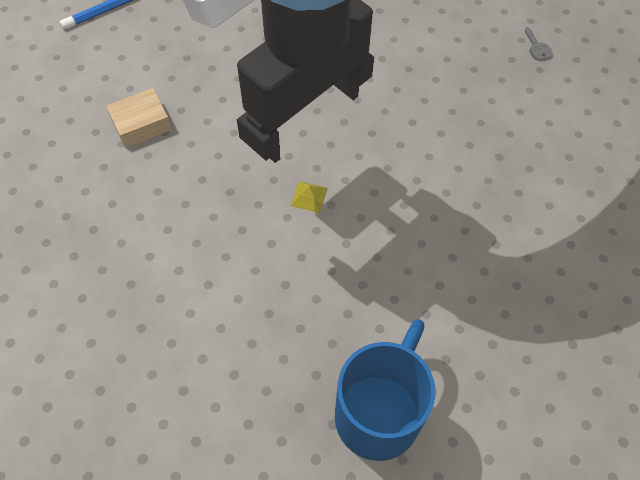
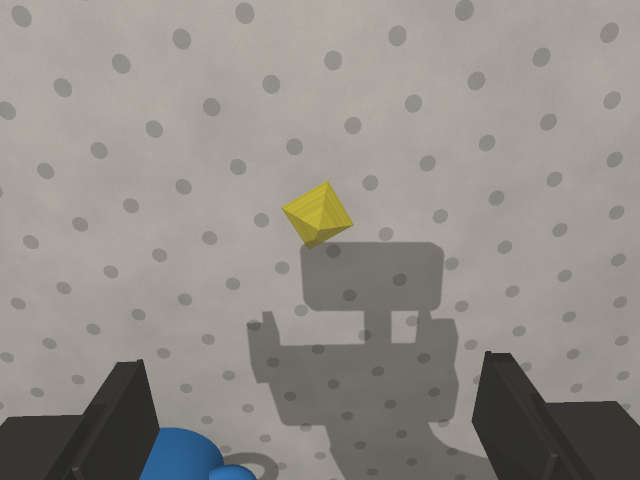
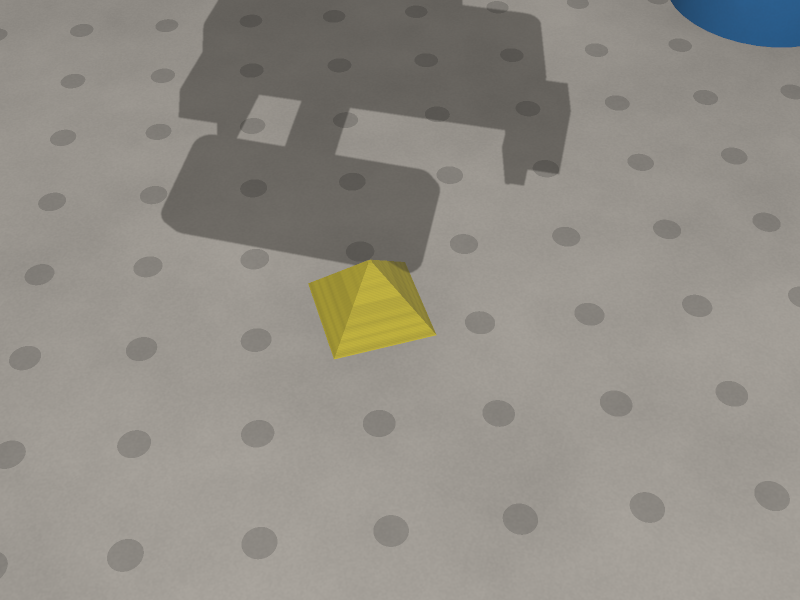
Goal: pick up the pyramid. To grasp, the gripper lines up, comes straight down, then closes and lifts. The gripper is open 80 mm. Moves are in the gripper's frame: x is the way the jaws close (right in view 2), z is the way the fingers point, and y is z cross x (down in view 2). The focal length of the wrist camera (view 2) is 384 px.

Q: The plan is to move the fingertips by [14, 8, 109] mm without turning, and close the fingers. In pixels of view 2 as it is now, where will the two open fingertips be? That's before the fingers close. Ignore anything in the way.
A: [263, 244] and [418, 241]

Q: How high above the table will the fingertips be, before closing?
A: 12 mm

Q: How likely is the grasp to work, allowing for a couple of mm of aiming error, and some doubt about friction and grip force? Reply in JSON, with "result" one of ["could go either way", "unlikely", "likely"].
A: {"result": "unlikely"}
